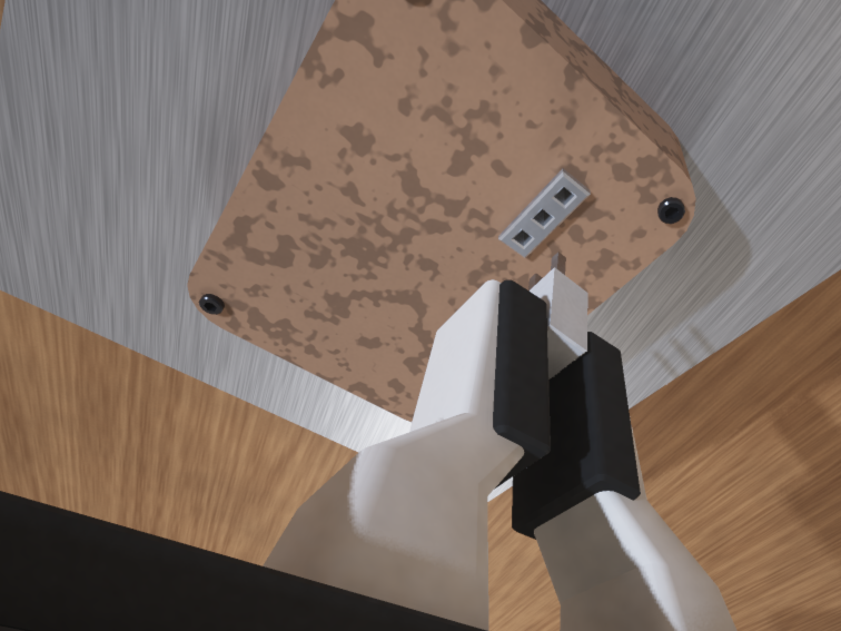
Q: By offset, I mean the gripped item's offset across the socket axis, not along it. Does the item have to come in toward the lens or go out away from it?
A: in

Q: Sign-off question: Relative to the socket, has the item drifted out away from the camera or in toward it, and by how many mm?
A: Out away from the camera, 3.7 mm

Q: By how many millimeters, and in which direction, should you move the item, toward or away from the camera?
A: 3.7 mm toward the camera

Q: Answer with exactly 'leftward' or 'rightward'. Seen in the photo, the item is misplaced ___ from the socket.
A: leftward

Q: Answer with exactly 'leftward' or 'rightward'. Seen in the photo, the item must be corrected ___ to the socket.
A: rightward

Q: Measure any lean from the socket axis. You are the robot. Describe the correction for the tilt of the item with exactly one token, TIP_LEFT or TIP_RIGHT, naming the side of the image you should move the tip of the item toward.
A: TIP_LEFT

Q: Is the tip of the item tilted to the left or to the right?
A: The tip is tilted to the right.
